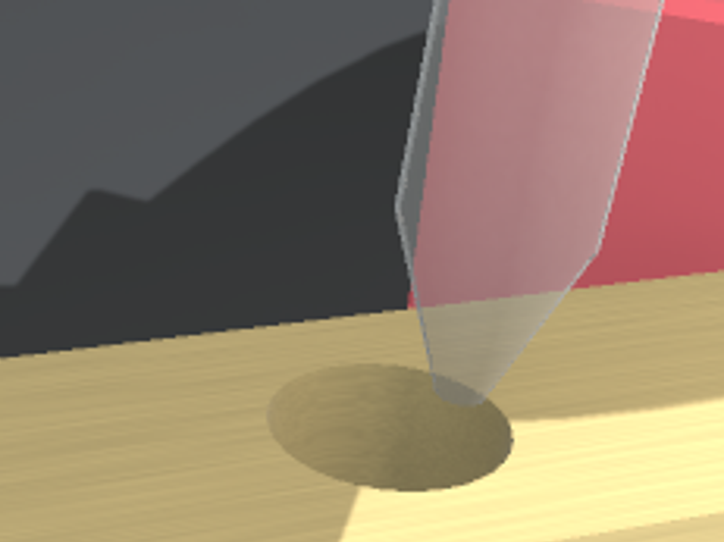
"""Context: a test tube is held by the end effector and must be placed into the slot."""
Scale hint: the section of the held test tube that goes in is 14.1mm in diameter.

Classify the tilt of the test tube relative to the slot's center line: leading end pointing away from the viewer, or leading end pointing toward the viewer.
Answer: toward
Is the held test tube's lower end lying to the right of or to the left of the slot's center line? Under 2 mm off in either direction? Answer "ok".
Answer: right
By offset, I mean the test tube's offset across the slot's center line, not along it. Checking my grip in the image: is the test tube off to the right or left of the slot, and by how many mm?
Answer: Right, 4.6 mm
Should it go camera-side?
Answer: Yes.
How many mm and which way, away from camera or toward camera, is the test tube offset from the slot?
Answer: 3.3 mm away from the camera.
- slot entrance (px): (390, 424)
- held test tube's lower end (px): (459, 394)
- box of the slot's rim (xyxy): [266, 364, 512, 491]
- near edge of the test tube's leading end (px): (458, 405)
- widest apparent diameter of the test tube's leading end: 49 px
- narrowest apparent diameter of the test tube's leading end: 21 px
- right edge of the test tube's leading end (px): (483, 399)
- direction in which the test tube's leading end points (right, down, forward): [-0.15, 0.79, 0.60]
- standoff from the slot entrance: 1.3 mm
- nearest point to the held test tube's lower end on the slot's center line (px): (392, 407)
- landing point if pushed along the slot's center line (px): (456, 410)
